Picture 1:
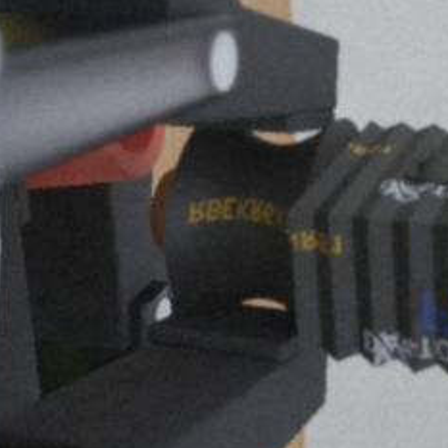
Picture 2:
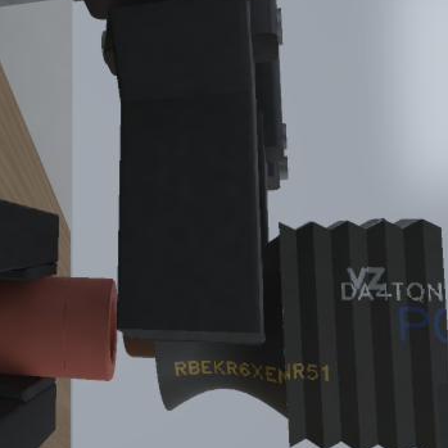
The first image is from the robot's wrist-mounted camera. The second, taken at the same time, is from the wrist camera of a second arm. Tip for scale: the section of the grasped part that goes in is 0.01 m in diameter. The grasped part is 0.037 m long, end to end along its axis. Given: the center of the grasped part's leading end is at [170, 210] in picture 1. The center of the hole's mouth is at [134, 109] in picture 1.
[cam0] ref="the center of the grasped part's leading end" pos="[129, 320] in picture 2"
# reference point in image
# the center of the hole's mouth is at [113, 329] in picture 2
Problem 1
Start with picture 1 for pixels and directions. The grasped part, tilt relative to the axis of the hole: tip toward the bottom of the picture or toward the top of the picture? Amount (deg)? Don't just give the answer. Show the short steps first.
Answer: Tip at [170, 210]
30 mm back along its center line: [426, 235]
If it were straight, that would be at [425, 191]
The difference has a component of 44.5 px toward the bottom of the picture
At about 9.78 px/mm, that's 44.5 / 9.78 = 4.6 mm
Its back end leans asin(4.6 / 30) = 9° that way, so its tip points toward the top of the picture
Answer: up, 9°
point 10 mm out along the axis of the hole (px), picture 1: [211, 101]
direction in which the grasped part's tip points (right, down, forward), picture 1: [-0.94, -0.02, 0.35]
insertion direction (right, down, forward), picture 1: [-0.93, 0.13, 0.34]
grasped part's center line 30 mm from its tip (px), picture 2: [366, 326]
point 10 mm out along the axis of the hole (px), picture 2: [178, 332]
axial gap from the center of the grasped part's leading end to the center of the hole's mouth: 3.4 mm
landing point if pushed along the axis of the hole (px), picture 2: [105, 319]
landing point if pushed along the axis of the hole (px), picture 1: [144, 212]
